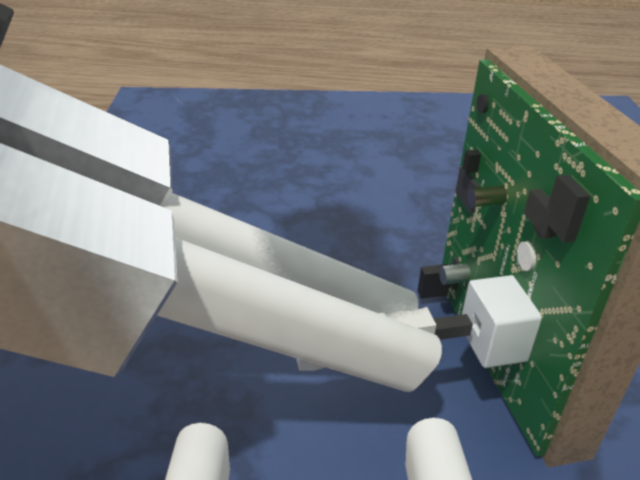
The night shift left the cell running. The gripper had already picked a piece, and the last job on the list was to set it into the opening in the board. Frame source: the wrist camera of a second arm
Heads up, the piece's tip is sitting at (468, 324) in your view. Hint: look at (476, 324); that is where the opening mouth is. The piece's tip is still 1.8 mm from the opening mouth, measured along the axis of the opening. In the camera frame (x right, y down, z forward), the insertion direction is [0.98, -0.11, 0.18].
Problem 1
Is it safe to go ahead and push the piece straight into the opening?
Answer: Yes. It's lined up and straight, so push it straight in.
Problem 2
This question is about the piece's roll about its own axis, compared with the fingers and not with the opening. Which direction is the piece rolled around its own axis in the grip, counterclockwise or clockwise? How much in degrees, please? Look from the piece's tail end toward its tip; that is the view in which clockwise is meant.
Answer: Can't tell exactly from this view: somewhere between 15 degrees clockwise and 15 degrees counterclockwise. A closer look or another angle would help.
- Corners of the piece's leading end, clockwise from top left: (467, 313), (473, 324), (470, 335), (464, 324)
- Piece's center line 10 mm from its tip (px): (428, 330)
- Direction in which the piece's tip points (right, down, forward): [0.98, -0.11, 0.18]
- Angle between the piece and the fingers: 32 degrees
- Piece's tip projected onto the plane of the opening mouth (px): (476, 323)
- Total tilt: 0 degrees
